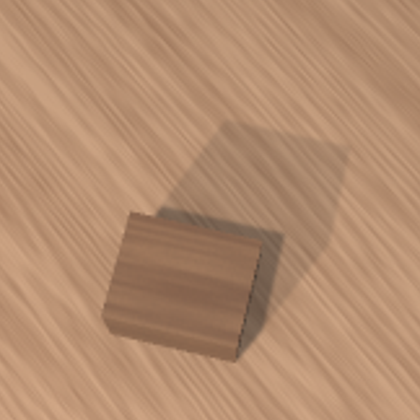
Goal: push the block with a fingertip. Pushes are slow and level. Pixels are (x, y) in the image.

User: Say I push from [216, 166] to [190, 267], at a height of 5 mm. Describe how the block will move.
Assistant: It slides along with almost no turn.
